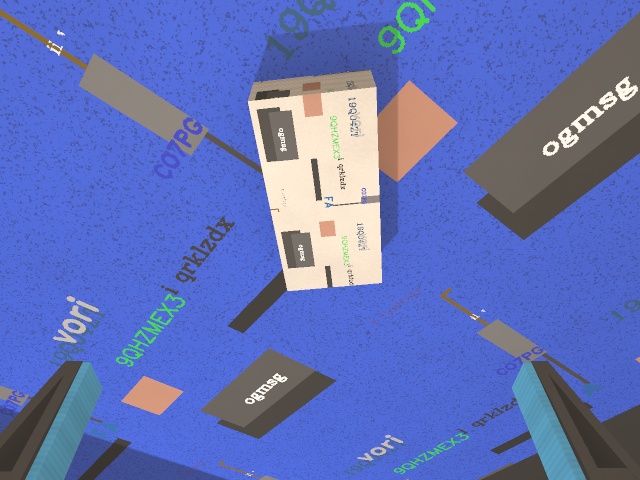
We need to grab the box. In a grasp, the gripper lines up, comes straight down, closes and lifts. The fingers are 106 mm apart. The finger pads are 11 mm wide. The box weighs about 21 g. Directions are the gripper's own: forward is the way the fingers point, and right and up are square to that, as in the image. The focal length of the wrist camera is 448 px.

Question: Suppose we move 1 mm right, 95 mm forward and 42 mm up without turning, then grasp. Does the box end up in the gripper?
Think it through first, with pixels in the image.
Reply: Open fingertips: (167, 81) and (458, 84)
Their height above the table: 11 mm
Way in: clear.
The fingers overlap it by 9 mm from their tips.
Width at the pads: 45 mm
Once gripped, the pads press on it head-on.
Weight: about 21 g
Center of mass: (324, 192), 45 mm horizontally from the middle of where it's gripped
The pads can hold that.
Answer: Yes.
